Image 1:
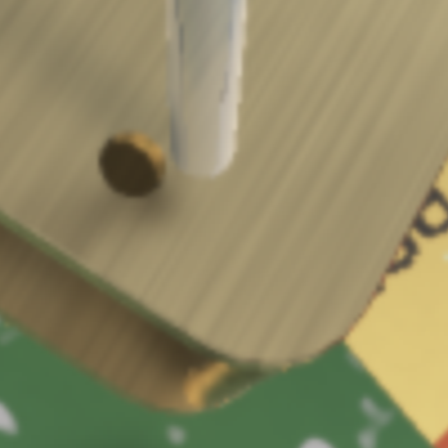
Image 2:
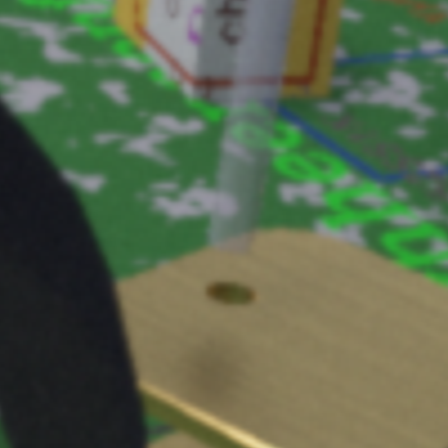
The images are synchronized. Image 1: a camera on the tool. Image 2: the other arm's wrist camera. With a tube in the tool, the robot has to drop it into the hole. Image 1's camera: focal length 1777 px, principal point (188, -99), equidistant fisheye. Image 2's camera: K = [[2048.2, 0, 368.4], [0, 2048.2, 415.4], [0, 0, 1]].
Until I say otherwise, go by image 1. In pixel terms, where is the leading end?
(202, 147)

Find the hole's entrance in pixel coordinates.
(132, 164)

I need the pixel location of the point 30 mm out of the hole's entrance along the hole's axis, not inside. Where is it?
(222, 65)

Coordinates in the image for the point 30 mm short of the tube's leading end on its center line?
(205, 37)

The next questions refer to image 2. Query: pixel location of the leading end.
(230, 248)

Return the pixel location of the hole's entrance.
(231, 293)

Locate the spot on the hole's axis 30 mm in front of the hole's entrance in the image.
(259, 84)

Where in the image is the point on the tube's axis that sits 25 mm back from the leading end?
(261, 57)

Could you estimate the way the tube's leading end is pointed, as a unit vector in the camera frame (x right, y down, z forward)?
[-0.17, 0.96, 0.22]

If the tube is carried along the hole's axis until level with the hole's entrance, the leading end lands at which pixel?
(222, 307)

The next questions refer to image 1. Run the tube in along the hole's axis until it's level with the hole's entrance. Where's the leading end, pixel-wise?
(177, 172)

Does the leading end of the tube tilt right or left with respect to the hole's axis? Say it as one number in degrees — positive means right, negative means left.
16

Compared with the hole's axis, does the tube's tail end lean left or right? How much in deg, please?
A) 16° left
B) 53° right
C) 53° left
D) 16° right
A
